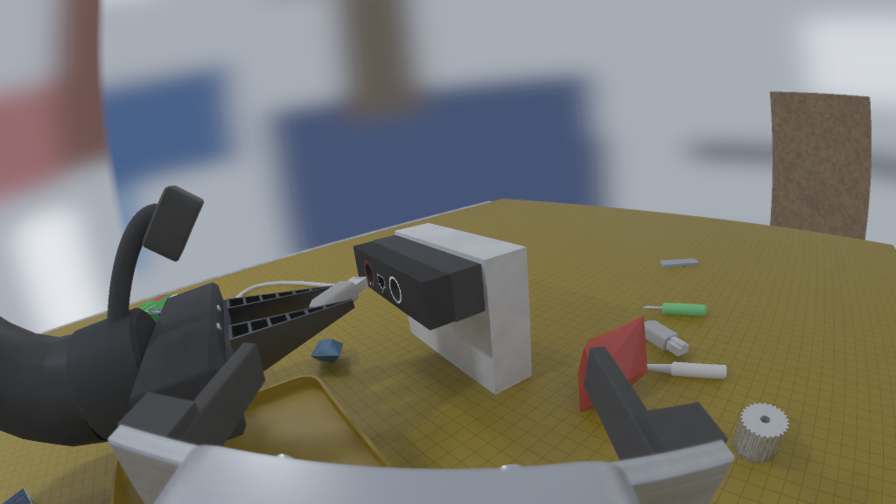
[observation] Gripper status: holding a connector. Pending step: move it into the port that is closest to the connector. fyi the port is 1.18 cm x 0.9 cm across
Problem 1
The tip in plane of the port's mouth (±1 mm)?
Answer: no

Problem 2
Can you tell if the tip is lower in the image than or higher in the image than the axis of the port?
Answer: higher
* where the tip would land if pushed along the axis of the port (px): (380,275)
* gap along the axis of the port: 15.0 mm

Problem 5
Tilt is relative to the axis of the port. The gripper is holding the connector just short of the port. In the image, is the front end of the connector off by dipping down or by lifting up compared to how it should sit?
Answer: up
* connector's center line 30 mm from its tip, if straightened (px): (320,292)
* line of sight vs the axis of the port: 72°
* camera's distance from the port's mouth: 28.9 cm

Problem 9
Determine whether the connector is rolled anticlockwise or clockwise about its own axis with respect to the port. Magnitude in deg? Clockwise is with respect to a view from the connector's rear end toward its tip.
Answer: Hard to tell from this view: somewhere between 20° clockwise and 9° anticlockwise. A closer look or another angle would help.
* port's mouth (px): (381,280)

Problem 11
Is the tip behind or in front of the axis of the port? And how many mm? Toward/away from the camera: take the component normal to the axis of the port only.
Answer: Hard to tell from this view: probably between 10.0 mm in front and 0.0 mm. I'd look again from closer, or from another side.
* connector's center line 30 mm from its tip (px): (335,299)
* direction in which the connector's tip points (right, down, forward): [0.40, -0.35, 0.85]

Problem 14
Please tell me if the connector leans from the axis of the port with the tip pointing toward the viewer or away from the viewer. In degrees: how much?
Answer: away, 32°

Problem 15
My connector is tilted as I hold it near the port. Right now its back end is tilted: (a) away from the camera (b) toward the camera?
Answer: b
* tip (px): (361,281)
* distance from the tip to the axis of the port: 4.2 mm
